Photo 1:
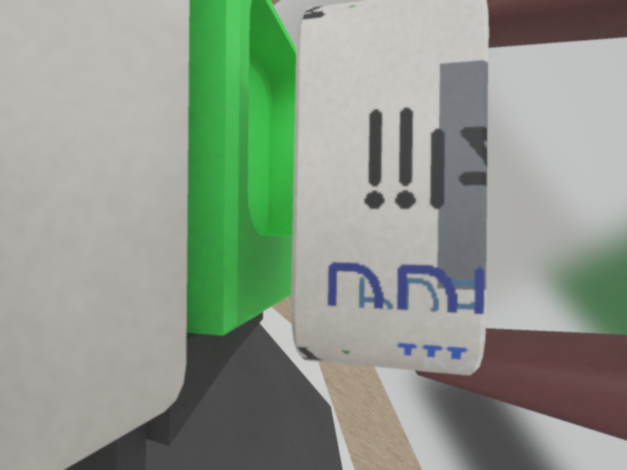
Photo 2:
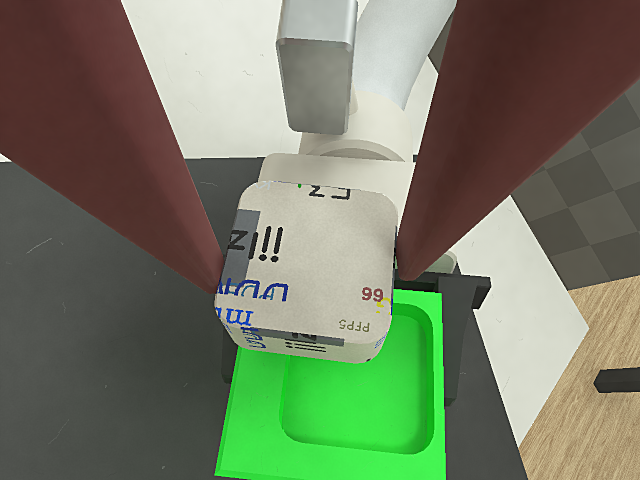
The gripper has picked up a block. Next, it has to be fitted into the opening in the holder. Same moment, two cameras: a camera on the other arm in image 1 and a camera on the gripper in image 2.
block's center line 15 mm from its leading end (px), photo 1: [402, 199]
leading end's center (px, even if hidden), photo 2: [312, 284]
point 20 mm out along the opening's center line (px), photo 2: [362, 354]

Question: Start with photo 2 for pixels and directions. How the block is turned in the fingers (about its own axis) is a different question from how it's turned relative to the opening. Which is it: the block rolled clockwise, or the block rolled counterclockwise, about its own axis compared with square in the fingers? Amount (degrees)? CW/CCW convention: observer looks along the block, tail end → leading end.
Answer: 11° clockwise
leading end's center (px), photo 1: [327, 199]

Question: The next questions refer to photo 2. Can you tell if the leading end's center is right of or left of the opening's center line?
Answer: left
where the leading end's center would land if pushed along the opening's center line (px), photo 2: [313, 300]
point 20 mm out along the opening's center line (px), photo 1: [357, 133]
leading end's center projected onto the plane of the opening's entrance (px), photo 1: [251, 200]

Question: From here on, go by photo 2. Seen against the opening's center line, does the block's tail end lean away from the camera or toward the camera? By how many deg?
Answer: 0°

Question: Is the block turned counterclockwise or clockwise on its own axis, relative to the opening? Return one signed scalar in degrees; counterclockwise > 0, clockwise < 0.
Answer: -2

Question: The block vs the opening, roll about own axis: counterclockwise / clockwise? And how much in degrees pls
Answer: 2° clockwise
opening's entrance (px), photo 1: [286, 137]
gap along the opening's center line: 16.8 mm
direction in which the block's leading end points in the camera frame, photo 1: [-0.98, -0.01, 0.22]
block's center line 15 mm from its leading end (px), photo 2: [311, 266]
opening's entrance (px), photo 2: [359, 368]

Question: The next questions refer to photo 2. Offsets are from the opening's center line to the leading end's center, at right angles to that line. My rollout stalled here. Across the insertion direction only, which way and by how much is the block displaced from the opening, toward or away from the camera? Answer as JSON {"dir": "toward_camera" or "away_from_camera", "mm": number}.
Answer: {"dir": "away_from_camera", "mm": 25.7}

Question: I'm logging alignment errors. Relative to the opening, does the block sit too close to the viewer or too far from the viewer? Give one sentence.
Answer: It sits too far from the viewer.
